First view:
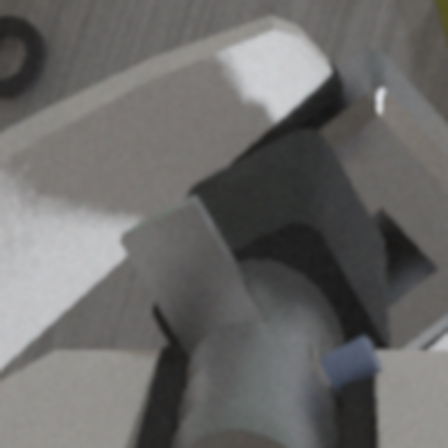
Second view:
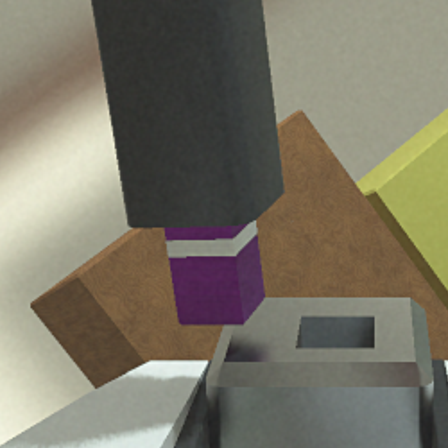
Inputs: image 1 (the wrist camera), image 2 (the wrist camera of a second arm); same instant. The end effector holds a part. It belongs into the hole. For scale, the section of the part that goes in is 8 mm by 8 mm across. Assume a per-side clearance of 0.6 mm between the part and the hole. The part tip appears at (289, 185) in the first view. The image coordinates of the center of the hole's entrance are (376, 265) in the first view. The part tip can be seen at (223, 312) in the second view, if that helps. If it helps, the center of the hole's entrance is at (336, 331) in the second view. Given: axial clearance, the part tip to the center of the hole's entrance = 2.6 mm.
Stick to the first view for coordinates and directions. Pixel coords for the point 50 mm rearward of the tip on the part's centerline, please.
(267, 383)

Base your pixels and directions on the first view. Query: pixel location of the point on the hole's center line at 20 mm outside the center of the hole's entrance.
(388, 354)

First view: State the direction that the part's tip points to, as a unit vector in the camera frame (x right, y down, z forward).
[0.03, -0.22, 0.98]

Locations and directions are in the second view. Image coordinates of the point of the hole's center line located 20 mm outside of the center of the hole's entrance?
(334, 169)

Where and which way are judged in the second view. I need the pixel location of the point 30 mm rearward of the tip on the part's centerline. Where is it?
(187, 58)

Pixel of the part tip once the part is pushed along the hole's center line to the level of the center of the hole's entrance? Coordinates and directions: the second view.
(224, 332)

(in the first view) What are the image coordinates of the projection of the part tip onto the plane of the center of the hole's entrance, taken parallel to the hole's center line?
(289, 175)

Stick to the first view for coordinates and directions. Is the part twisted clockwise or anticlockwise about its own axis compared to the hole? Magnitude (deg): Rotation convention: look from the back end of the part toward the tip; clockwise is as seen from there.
clockwise, 12°

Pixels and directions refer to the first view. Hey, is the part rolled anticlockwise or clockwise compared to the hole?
clockwise

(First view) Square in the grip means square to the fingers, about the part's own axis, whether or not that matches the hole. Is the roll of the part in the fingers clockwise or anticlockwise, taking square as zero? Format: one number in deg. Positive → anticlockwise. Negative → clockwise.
28

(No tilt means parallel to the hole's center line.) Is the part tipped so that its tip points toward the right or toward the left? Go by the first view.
Its tip points toward the right.

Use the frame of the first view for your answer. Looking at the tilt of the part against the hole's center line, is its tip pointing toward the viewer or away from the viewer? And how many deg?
away, 5°

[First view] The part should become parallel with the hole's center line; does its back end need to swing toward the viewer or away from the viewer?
away

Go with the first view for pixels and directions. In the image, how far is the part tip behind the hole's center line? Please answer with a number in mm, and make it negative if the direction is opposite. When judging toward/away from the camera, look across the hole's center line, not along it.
-10.5

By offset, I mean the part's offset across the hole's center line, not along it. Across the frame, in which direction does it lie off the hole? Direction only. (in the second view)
left
